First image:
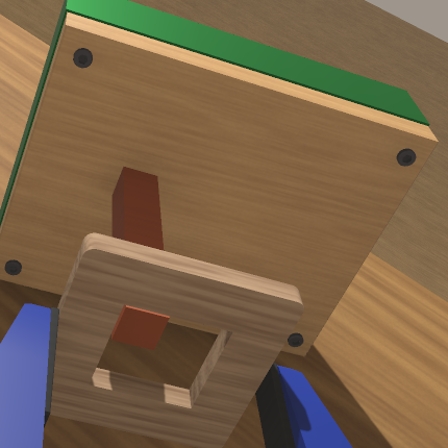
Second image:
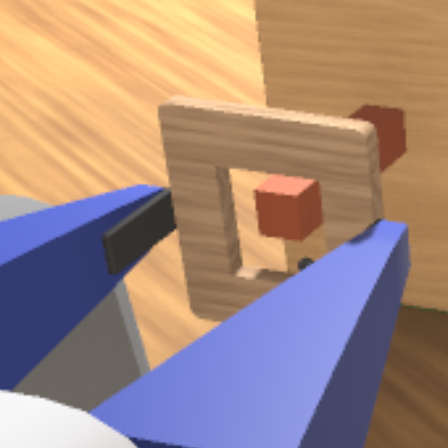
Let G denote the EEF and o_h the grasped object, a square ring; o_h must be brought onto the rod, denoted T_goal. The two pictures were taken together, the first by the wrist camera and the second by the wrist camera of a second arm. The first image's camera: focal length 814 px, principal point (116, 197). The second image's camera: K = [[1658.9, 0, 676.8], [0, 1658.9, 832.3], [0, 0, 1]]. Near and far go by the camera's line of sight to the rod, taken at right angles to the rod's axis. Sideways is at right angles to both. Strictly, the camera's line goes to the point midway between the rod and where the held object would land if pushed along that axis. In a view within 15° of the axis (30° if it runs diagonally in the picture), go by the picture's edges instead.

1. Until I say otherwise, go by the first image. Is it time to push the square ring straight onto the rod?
Yes. It's lined up and straight, so guide it straight on.
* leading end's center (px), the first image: (157, 340)
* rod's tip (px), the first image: (140, 328)
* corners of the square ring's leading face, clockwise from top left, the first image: (86, 229), (302, 286), (216, 433), (25, 389)
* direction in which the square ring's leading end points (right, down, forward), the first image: [-0.01, -0.54, 0.84]
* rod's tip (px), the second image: (277, 215)
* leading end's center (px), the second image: (285, 219)
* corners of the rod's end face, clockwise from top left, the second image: (253, 189), (296, 196), (301, 241), (259, 235)
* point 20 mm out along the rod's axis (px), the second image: (225, 258)
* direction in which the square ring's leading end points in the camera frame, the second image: [0.27, -0.63, 0.73]
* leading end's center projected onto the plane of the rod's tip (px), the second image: (292, 214)
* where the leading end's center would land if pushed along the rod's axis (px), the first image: (157, 329)
